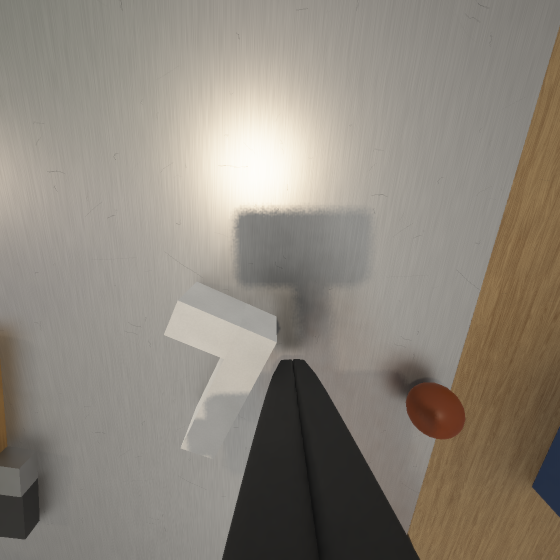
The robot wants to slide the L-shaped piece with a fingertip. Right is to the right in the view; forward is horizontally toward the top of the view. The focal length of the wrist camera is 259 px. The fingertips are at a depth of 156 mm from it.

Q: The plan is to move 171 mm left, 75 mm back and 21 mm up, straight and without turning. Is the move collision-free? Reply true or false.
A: false

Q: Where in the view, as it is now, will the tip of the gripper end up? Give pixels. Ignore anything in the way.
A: [4, 497]
